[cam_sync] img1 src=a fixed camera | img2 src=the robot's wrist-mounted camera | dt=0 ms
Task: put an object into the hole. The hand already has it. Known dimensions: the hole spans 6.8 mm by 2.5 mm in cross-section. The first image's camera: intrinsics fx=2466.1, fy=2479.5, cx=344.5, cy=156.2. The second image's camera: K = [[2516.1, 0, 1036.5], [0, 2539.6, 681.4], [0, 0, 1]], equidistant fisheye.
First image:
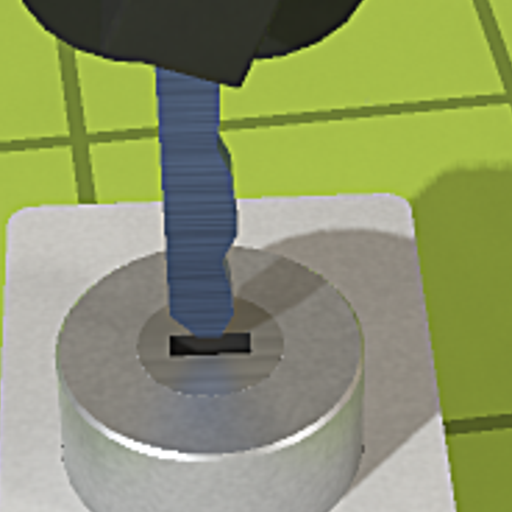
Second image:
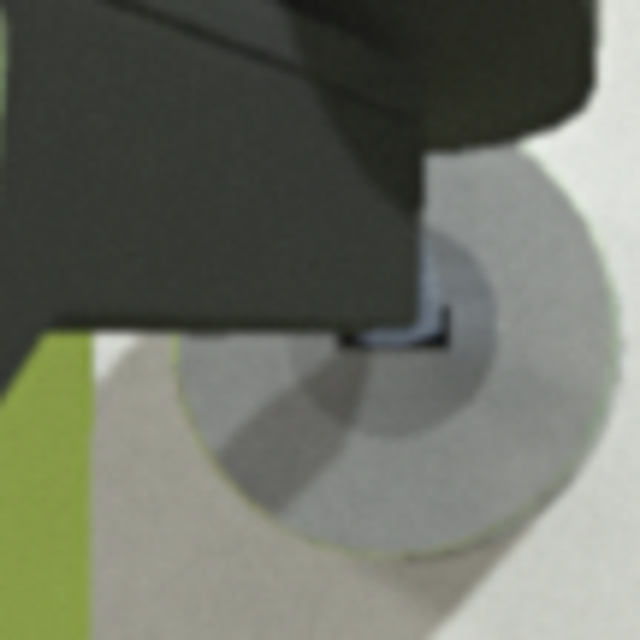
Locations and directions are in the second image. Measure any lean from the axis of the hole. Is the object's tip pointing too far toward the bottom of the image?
Yes
